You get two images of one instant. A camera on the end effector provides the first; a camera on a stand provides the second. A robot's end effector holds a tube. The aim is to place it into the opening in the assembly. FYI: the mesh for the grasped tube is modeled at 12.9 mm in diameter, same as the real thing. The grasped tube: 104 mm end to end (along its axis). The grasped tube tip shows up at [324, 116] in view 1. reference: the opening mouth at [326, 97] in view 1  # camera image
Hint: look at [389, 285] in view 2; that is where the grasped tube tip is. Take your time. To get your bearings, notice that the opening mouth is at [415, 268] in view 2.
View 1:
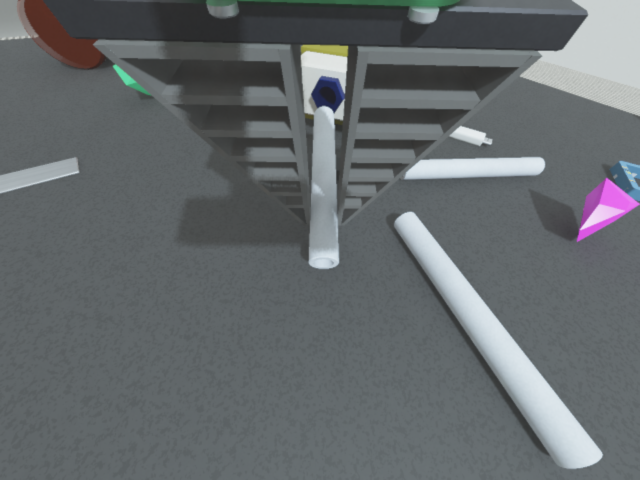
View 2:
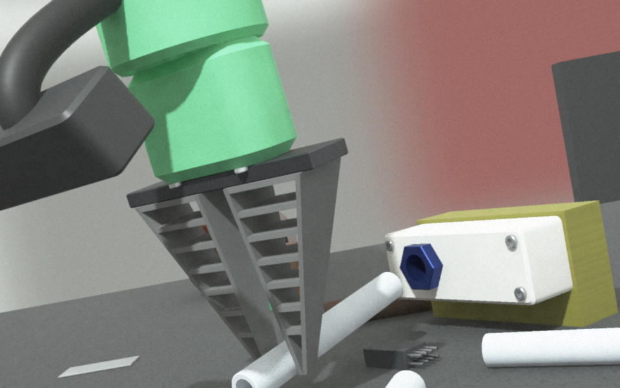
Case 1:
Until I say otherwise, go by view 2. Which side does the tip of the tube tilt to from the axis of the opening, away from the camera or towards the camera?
Away

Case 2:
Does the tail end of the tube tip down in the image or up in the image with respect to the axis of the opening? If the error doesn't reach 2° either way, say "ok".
Down

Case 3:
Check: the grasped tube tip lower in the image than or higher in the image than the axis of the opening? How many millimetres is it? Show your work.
Tip at [389, 285], opening at [415, 268]
Gap along the axis ≈ 20.8 mm
Pushed straight in, it lands at [423, 275]
Its miss has a component of 8.9 px down in the image
Scale that way ≈ 2.16 px/mm
Offset = 8.9 / 2.16 = 4.1 mm
So: Lower, 4.1 mm

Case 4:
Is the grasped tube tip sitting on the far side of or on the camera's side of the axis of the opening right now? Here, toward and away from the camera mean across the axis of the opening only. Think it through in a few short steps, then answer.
View 2: tip at [389, 285], opening at [415, 268]
View 1: tip at [324, 116], opening at [326, 97]
Let g be the gap along the axis, d the offset away from view 2's camera, and s the offset downward in view 2
s ≈ 4.1 mm
In view 2 it looks 13.5 mm out along the axis: 0.76 g + 0.65 d = 13.5
In view 1 it looks 5.4 mm across the axis (right is positive): -0.7 d + 0.72 s = 5.4
Solving: g = 20.8 mm, d = -3.5 mm
So: Camera's side
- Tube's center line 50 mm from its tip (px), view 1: [323, 172]
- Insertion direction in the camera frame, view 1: [0.27, -0.76, 0.60]
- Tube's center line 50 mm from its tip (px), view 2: [328, 329]
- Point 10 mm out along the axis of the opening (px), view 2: [400, 273]
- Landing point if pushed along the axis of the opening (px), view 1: [332, 103]

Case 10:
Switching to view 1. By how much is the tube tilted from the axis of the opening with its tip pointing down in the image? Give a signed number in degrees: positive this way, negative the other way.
-9

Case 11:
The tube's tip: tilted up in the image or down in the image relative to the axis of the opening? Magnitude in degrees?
Up, 9°
